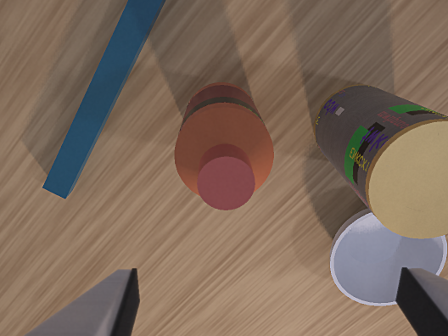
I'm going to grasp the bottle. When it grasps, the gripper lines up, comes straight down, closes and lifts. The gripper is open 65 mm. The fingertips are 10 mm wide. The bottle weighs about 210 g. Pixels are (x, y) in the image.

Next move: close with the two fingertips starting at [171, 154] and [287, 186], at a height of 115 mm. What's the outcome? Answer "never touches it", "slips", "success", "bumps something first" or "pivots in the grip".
success
